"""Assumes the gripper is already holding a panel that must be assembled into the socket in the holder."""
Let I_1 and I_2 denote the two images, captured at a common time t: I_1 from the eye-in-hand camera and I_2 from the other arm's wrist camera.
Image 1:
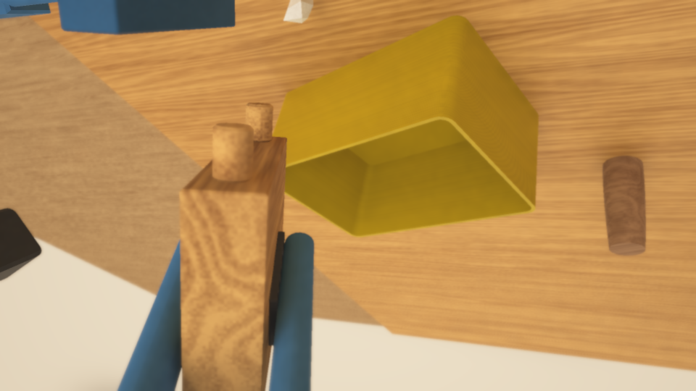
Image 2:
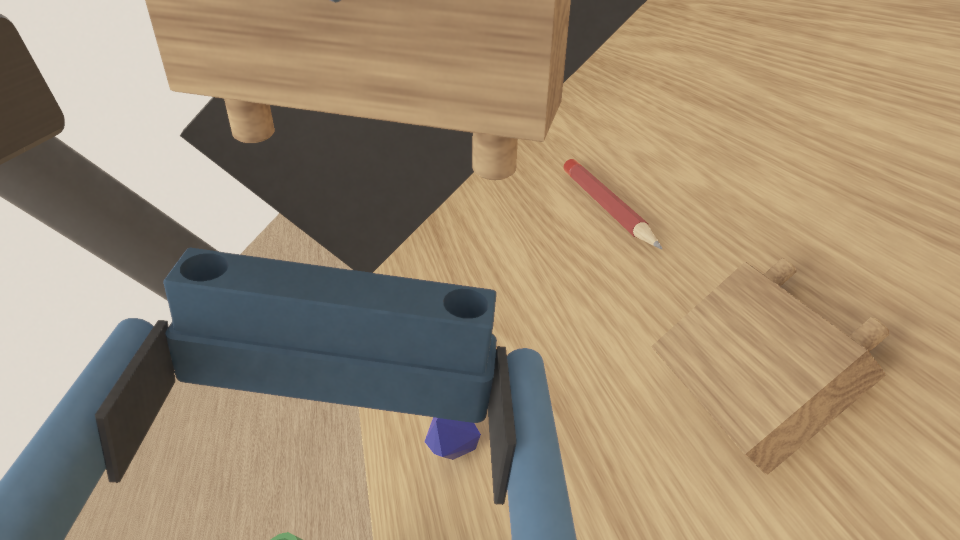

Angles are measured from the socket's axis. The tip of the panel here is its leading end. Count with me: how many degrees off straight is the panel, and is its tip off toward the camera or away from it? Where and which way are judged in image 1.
5 degrees, away from the camera.
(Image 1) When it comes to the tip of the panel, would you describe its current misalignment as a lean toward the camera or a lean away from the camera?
Away
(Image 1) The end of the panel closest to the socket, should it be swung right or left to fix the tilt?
It should be swung left.
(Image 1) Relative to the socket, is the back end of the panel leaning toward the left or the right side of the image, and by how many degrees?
Toward the left side, 2 degrees
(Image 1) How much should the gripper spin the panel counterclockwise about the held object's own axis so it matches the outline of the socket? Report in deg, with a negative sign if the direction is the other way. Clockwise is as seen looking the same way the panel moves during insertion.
11
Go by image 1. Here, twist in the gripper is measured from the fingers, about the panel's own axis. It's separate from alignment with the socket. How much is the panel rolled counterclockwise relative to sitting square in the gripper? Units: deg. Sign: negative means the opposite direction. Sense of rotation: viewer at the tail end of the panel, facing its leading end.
0
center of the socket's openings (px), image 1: (169, 28)
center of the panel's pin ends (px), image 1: (249, 112)
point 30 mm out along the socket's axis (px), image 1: (177, 159)
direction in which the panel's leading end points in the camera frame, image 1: [0.08, -0.96, -0.26]
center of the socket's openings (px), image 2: (335, 285)
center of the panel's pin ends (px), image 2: (369, 152)
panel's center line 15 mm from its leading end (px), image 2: (361, 71)
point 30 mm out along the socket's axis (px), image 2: (330, 129)
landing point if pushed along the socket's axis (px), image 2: (368, 232)
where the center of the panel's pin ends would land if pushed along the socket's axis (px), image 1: (248, 33)
